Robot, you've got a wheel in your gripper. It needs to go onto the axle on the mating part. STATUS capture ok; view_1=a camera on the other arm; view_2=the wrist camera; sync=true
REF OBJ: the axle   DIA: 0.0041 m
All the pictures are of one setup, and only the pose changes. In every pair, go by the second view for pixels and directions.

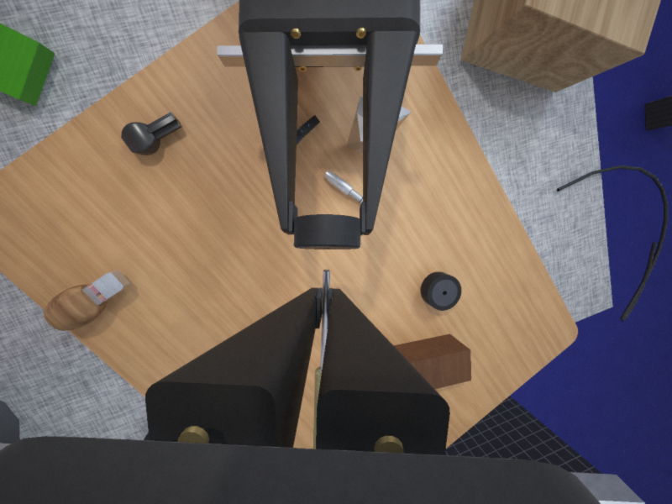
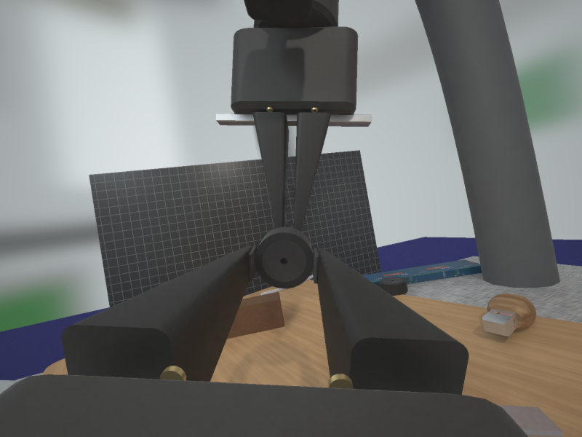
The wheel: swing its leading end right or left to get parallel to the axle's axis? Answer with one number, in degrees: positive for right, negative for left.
1.3
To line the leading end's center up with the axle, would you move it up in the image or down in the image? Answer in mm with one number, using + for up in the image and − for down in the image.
1
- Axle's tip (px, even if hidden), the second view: (286, 249)
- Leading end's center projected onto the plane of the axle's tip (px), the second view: (286, 250)

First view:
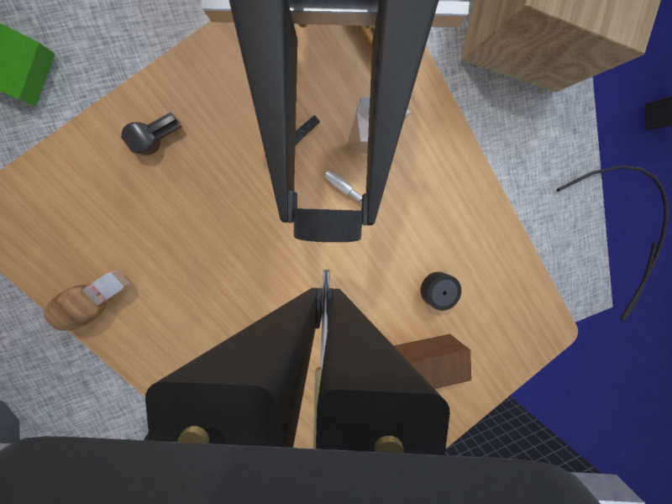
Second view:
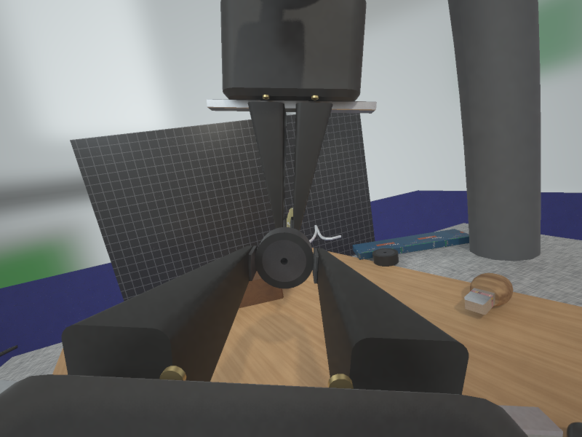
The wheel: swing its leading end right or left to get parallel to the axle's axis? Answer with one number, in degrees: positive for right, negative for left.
0.0
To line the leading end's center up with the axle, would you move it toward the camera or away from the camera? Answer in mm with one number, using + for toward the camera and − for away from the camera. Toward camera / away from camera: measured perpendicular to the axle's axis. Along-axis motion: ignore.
0
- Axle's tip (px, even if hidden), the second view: (286, 245)
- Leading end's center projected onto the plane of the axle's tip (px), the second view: (286, 245)

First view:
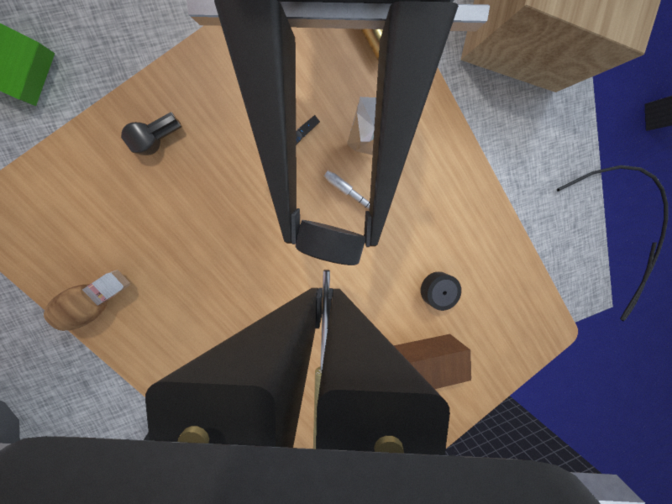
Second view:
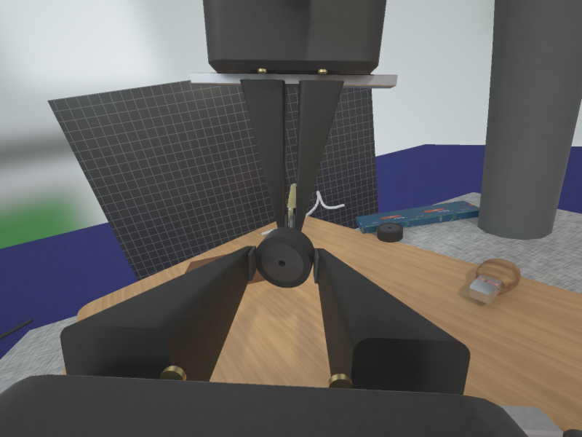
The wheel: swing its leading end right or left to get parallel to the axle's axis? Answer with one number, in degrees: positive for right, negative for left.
-12.8
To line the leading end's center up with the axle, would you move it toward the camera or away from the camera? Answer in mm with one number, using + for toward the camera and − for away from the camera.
2
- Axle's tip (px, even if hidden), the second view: (289, 243)
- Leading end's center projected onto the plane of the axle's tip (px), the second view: (289, 245)
